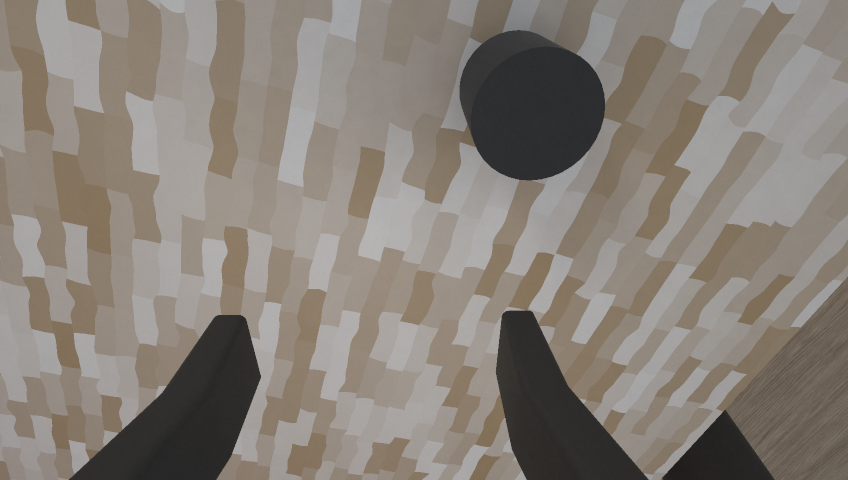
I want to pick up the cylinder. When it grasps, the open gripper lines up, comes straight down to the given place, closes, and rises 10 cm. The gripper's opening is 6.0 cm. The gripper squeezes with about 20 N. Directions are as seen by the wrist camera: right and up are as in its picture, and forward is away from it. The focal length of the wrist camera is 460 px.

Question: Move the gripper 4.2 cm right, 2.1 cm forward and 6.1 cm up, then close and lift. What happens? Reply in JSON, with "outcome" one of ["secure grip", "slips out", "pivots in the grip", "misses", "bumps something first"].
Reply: {"outcome": "secure grip"}
